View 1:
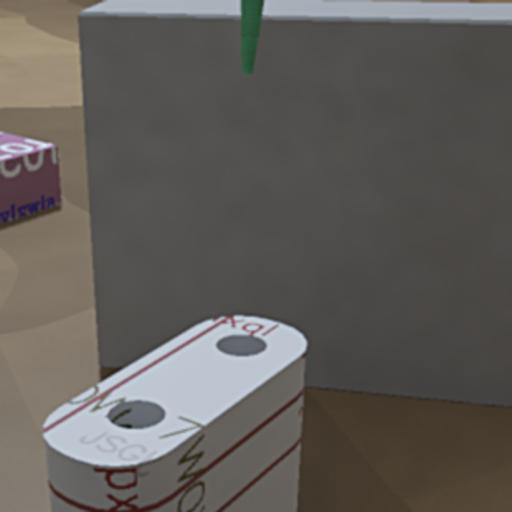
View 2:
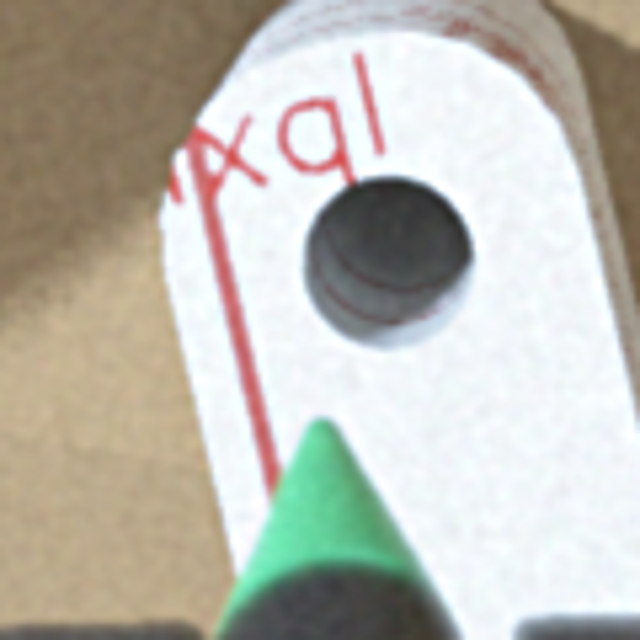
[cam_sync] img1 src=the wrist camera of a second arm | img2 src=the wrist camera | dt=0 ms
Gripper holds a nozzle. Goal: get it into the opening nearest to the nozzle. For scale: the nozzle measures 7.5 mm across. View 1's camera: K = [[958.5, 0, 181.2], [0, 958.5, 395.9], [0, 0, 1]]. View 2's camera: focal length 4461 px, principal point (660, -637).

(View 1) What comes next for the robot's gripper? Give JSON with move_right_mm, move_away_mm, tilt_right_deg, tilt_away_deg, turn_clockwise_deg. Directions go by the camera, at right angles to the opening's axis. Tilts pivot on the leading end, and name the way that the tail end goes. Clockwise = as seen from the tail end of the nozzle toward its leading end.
{"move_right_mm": 0.0, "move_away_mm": -0.6, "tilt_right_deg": -3, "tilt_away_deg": 3, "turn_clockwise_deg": 0}
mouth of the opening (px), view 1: (241, 345)
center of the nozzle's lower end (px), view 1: (247, 72)
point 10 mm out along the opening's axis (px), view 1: (242, 284)
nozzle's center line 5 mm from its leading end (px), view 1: (250, 33)
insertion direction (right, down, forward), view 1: [0.01, 0.87, 0.49]
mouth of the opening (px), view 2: (388, 262)
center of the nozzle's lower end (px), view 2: (321, 436)
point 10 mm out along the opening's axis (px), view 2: (376, 301)
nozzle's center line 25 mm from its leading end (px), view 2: (333, 607)
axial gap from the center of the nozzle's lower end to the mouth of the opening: 0.0401 m
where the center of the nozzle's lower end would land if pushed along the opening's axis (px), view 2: (378, 252)
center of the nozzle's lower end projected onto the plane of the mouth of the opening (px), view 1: (241, 343)
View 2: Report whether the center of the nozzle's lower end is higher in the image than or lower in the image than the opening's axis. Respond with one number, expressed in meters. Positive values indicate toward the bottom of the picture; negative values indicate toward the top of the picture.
-0.0004
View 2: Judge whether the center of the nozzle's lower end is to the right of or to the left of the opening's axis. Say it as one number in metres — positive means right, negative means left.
-0.0004
